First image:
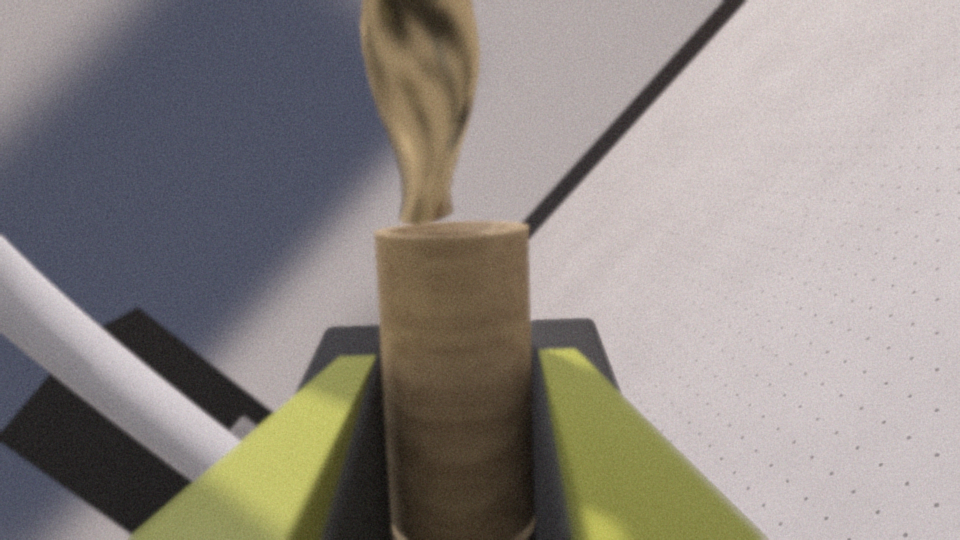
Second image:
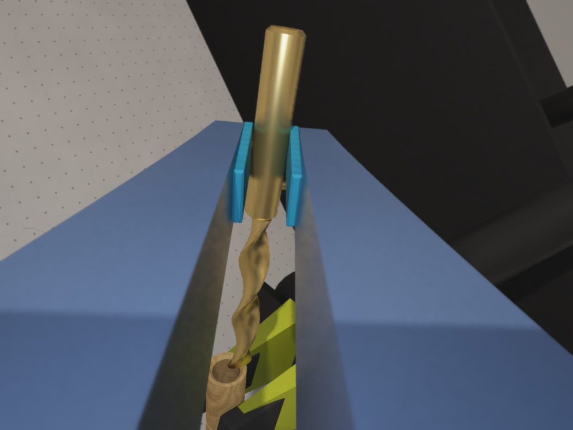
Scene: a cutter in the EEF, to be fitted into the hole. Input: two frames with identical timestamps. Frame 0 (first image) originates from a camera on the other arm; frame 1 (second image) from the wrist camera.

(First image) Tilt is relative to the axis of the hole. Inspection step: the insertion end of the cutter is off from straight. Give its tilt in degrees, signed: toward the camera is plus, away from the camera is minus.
-5°

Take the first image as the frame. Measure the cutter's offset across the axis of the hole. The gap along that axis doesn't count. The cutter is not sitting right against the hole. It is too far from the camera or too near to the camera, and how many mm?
Too near to the camera, by 4 mm.

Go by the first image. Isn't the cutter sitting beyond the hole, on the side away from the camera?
No

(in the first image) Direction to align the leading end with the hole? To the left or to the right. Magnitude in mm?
2 mm right

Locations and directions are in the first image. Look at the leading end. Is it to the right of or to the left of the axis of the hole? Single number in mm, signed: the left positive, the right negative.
2

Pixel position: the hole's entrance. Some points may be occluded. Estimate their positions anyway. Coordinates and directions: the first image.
(451, 228)

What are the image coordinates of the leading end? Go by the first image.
(427, 213)

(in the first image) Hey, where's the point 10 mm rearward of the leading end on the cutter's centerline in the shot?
(422, 86)

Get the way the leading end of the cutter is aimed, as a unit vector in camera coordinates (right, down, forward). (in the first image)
[0.01, 0.97, 0.25]

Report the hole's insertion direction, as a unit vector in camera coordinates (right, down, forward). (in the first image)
[0.04, 0.99, 0.16]

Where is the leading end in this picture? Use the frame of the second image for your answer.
(239, 362)

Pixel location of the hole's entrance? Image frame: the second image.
(226, 368)

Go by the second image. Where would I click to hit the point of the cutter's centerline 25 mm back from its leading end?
(247, 304)

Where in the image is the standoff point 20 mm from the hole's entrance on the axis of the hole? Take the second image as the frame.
(228, 326)

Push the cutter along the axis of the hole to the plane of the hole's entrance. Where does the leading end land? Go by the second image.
(239, 365)

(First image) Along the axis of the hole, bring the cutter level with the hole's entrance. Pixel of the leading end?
(428, 234)

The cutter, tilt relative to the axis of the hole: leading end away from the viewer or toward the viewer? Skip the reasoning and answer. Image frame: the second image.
toward

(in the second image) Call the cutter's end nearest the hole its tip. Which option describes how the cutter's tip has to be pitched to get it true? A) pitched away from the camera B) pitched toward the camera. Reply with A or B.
A
